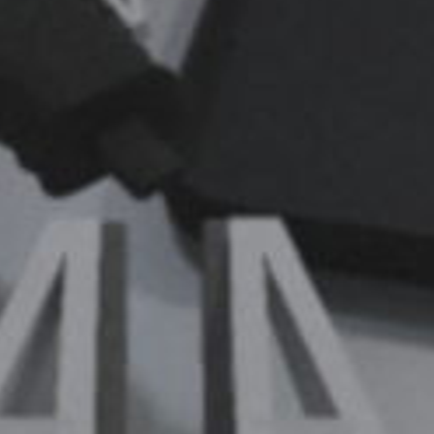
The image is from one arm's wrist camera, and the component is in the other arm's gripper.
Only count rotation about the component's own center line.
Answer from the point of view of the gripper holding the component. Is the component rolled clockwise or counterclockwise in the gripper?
counterclockwise
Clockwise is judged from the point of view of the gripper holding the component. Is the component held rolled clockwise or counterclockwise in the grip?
counterclockwise
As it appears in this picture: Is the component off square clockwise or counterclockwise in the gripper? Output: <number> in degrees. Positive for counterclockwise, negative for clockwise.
-7
